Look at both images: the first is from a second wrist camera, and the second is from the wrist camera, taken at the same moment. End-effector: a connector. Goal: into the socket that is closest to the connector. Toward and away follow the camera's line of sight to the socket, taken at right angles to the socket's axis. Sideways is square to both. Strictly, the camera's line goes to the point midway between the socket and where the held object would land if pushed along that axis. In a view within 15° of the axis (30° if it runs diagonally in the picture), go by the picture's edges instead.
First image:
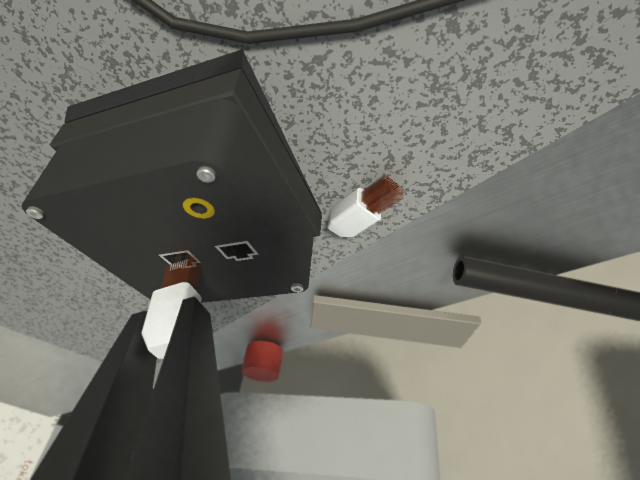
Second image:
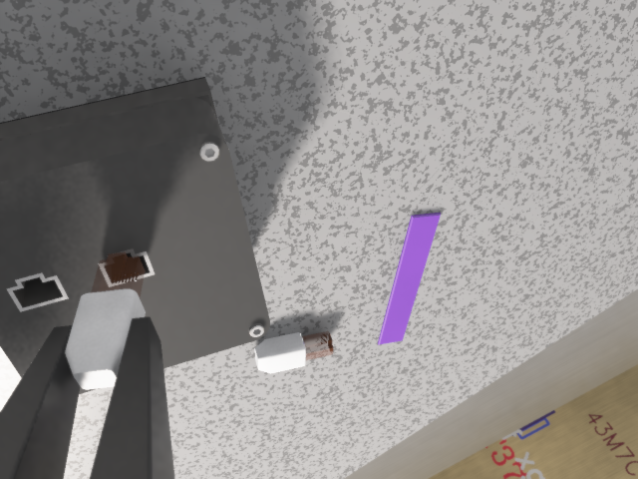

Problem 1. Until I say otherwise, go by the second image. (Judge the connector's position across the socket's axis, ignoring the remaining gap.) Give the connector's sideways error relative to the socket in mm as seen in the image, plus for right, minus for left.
-1.3 mm
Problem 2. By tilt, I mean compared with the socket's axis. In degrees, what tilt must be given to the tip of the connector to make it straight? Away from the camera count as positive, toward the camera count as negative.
+11°
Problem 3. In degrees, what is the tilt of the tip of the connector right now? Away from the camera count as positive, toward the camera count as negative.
-11°
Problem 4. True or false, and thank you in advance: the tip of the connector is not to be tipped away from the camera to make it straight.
False
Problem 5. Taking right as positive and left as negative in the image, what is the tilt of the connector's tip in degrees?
10°
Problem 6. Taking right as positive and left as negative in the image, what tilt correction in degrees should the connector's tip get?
-10°
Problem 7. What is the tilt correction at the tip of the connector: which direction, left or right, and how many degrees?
Left, 10°
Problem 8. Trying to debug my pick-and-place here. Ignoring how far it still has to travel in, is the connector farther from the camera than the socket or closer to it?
Closer
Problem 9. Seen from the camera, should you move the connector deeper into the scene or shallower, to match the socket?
Deeper
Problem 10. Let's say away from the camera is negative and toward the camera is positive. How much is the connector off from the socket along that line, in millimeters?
+2.9 mm
